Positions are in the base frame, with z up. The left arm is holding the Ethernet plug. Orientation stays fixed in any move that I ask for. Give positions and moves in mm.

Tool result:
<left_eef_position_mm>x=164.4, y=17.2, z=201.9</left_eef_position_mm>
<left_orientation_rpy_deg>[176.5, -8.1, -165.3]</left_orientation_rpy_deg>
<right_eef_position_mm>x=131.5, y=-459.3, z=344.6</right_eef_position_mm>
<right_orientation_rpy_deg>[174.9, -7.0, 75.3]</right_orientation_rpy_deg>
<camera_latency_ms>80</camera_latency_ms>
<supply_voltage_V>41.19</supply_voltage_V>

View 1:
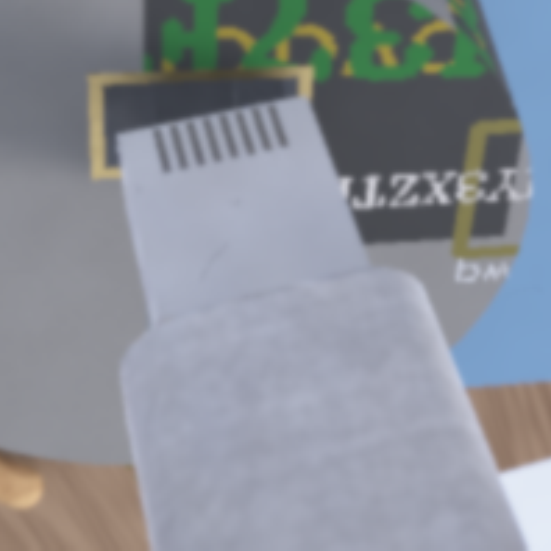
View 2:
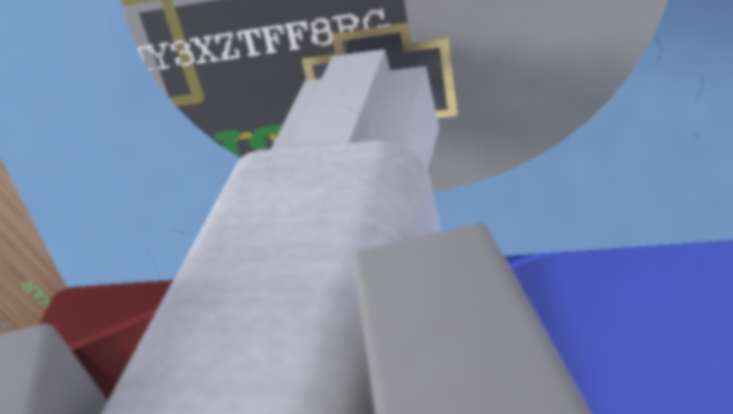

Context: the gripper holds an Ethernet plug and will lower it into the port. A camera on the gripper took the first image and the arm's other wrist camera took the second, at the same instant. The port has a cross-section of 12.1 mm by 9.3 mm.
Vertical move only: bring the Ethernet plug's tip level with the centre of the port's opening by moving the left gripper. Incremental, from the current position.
x=0.0, y=0.0, z=-2.4
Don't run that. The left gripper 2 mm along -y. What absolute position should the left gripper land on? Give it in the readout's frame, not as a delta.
x=164.4, y=15.2, z=201.9
